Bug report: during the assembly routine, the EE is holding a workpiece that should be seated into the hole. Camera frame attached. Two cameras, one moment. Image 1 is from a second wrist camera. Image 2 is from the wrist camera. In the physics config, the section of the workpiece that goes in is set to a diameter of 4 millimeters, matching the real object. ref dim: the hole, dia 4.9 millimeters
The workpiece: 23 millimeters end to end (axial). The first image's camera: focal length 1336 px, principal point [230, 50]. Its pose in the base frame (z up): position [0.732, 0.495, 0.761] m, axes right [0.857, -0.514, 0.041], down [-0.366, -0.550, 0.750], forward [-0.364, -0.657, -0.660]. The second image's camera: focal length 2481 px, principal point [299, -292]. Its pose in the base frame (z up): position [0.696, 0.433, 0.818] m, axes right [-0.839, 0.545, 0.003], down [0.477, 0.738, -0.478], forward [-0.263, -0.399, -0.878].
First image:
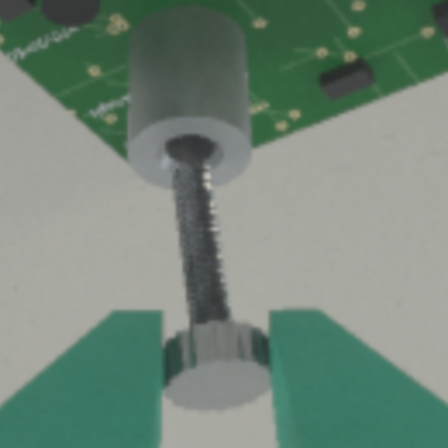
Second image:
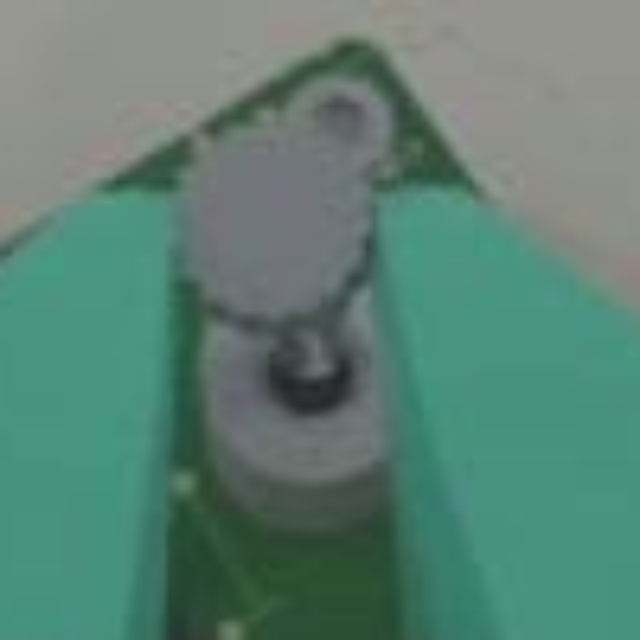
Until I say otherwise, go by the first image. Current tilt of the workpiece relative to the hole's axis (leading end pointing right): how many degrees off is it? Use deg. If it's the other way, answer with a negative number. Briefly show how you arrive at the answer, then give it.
Leading end at [191, 172]
20 mm back along its center line: [215, 356]
If it were straight, that would be at [195, 357]
The difference has a component of 19.9 px right
At about 11.41 px/mm, that's 19.9 / 11.41 = 1.7 mm
Its rear end leans asin(1.7 / 20) = 5° that way, so its leading end points left
Answer: -5
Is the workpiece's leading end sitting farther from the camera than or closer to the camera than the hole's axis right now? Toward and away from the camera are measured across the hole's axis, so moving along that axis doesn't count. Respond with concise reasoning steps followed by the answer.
The first image: leading end at [191, 172], hole at [190, 155]
The second image: leading end at [310, 343], hole at [311, 368]
Let g be the gap along the axis, d the offset away from the first image's camera, and s the offset to the right in the first image
s ≈ 0.0 mm
In the first image it looks 1.6 mm out along the axis: 0.8 g + 0.6 d = 1.6
In the second image it looks 1.3 mm out along the axis: 0.24 g + 0.97 d - 0.06 s = 1.3
Solving: g = 1.2 mm, d = 1.0 mm
Answer: Farther
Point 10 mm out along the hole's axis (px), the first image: [192, 241]
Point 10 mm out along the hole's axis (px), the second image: [312, 320]
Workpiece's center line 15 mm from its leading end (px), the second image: [285, 265]
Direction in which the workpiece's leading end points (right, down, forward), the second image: [0.08, 0.48, 0.87]
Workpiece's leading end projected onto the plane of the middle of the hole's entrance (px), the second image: [309, 350]
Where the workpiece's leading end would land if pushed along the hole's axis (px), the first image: [190, 161]
